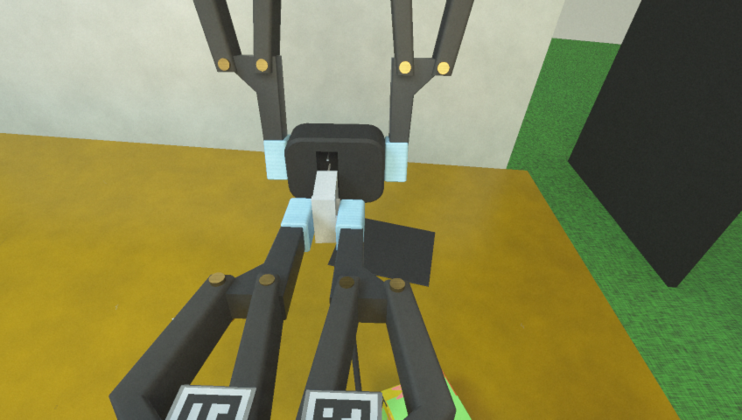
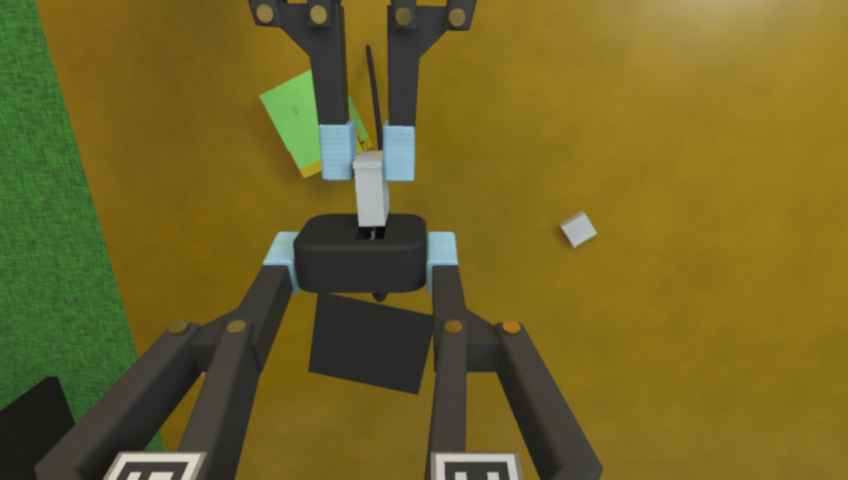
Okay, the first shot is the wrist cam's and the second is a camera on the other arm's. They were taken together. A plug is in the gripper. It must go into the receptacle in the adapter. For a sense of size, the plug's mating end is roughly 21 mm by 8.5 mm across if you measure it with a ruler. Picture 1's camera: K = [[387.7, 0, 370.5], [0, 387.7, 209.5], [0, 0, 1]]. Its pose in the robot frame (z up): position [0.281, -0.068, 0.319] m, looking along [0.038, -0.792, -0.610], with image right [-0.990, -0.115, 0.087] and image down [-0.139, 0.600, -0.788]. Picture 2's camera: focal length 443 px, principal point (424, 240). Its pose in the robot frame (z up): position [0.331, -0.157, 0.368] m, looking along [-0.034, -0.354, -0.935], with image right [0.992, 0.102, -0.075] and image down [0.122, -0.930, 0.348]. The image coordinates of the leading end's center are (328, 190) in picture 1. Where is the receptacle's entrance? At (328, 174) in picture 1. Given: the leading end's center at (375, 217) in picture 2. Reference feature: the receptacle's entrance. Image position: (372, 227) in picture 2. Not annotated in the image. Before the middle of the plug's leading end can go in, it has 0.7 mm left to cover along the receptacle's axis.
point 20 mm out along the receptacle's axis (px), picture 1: (322, 200)
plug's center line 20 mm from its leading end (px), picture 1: (325, 219)
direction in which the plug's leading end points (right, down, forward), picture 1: [-0.02, -0.62, 0.78]
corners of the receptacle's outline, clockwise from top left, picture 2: (363, 216), (388, 216), (383, 239), (354, 239)
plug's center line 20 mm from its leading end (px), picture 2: (371, 160)
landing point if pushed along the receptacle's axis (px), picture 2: (375, 219)
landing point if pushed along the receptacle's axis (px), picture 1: (328, 190)
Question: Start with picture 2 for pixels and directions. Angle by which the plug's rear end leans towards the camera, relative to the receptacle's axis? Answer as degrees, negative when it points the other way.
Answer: -3
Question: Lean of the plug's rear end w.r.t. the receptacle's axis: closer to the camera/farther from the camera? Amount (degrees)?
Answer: farther, 3 degrees
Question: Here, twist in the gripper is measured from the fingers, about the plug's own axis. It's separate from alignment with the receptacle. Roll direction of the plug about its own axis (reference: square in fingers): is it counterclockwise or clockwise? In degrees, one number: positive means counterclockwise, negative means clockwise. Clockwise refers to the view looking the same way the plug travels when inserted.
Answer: 0
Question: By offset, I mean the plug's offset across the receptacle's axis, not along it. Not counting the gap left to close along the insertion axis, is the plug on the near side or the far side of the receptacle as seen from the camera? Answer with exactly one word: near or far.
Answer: far
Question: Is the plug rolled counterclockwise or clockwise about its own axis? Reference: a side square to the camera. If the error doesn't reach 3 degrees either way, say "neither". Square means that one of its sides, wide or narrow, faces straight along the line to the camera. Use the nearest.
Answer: clockwise
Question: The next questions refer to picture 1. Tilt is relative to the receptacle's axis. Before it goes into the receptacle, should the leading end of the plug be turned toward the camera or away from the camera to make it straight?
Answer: away
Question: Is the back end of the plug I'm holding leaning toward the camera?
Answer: No.
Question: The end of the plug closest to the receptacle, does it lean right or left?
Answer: It leans left.
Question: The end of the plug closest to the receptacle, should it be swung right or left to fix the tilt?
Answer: It should be swung right.
